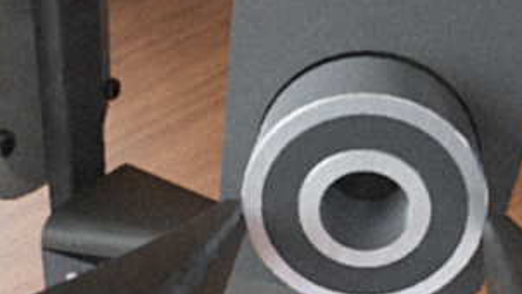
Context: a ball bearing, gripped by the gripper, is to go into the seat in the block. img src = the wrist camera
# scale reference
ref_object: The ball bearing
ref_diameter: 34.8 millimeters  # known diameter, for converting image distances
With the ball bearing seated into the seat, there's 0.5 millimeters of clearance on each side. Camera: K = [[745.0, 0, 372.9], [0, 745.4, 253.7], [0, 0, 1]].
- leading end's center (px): (367, 165)
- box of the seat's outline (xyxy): [256, 50, 479, 255]
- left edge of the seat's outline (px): (256, 154)
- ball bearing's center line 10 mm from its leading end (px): (365, 194)
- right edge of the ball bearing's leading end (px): (476, 171)
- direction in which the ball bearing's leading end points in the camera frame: [0.02, -0.54, 0.84]
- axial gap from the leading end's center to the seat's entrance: 0.0011 m
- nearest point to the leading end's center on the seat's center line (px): (367, 164)
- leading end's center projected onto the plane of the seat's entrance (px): (367, 162)

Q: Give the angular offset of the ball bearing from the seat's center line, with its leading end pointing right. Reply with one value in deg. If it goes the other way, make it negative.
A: 0

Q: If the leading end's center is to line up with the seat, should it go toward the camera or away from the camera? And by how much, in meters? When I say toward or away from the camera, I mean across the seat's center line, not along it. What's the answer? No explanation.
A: 0.0002 m toward
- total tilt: 0°
